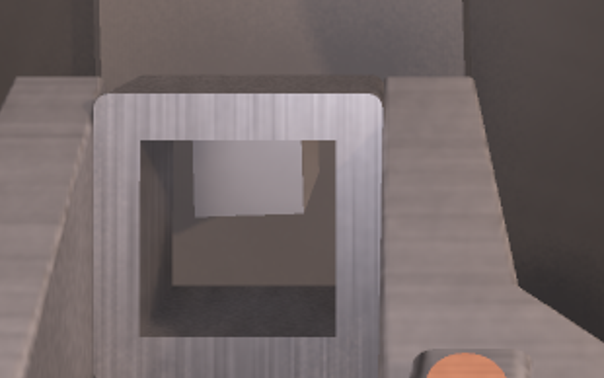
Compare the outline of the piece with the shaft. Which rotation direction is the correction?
Counterclockwise

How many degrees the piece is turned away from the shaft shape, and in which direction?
2° clockwise

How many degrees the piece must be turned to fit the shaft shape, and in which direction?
2° counterclockwise

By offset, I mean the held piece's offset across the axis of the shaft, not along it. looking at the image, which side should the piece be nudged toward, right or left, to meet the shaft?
left

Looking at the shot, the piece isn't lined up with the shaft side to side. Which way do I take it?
Left

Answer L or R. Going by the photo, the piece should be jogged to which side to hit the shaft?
L

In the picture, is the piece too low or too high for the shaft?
It's too low in the picture.

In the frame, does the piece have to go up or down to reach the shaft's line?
It has to go up in the frame.
